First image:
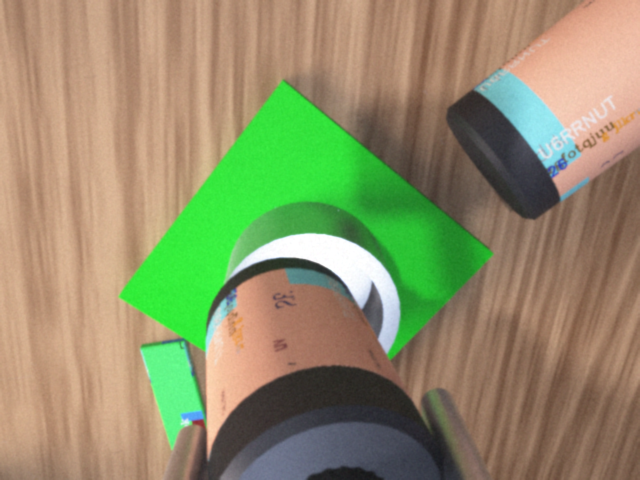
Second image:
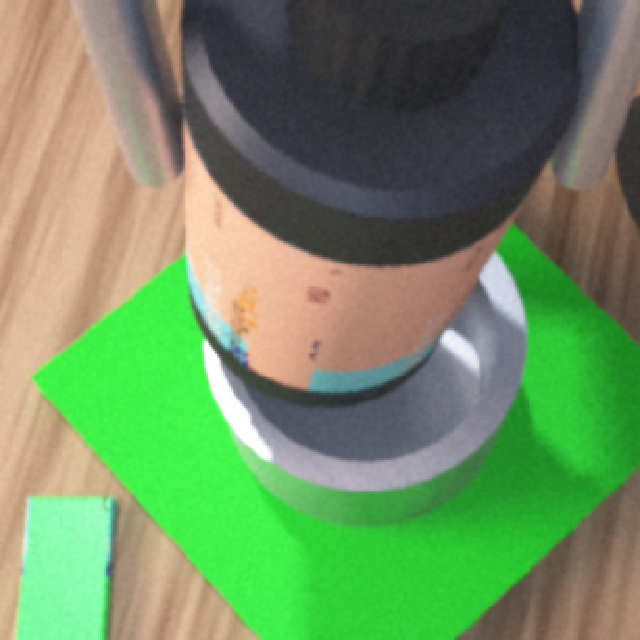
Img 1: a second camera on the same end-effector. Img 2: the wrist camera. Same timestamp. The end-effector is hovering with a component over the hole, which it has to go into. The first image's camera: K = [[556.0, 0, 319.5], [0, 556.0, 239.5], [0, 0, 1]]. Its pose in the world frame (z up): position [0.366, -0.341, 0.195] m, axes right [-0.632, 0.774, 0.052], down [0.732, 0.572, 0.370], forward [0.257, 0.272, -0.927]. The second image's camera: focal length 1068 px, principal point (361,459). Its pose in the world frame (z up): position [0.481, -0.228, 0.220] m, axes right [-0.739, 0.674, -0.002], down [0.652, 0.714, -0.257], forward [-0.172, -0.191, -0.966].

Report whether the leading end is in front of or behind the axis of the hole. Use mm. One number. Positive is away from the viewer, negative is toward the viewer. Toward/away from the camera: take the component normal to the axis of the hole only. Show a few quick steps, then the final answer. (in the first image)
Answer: The first image: leading end at (282,323), hole at (309,319)
The second image: leading end at (320,287), hole at (365,334)
Let g be the gap along the axis, d the offset away from the first image's camera, and s the offset to the right in the first image
s ≈ -8.5 mm
In the first image it looks 0.7 mm out along the axis: 0.5 g + 0.87 d + 0.04 s = 0.7
In the second image it looks 8.1 mm out along the axis: 0.37 g - 0.92 d - 0.12 s = 8.1
Solving: g = 9.1 mm, d = -4.0 mm
Answer: -4.0
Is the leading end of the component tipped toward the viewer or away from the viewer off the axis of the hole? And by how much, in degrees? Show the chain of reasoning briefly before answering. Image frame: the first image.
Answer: If it were straight, the component would be seen about 30° from end-on
It's seen about 30° from end-on
Its back end leans 30 - 30 = 0°
Answer: 0°
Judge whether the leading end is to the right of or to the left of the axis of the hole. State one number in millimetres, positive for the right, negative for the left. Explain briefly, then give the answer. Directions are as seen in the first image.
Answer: Leading end at (282,323), hole at (309,319)
Gap along the axis ≈ 9.1 mm
Pushed straight in, it lands at (282,308)
Its miss has a component of 26.7 px to the left
Scale that way ≈ 3.15 px/mm
Offset = 26.7 / 3.15 = 8.5 mm
Answer: -8.5
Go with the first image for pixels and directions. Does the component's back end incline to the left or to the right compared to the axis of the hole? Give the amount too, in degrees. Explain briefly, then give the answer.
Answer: Leading end at (282,323)
50 mm back along its center line: (313,434)
If it were straight, that would be at (280,440)
The difference has a component of 33.1 px to the right
At about 4.6 px/mm, that's 33.1 / 4.6 = 7.2 mm
Its back end leans asin(7.2 / 50) = 8° that way, so its leading end points to the left
Answer: Right, 8°
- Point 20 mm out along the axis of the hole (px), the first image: (312,354)
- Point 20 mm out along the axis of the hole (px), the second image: (365,289)
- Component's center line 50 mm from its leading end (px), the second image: (361,130)
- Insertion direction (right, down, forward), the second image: [0.00, 0.26, 0.97]
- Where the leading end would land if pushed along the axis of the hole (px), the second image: (322,308)
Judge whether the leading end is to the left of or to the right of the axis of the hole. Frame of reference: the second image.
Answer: Left
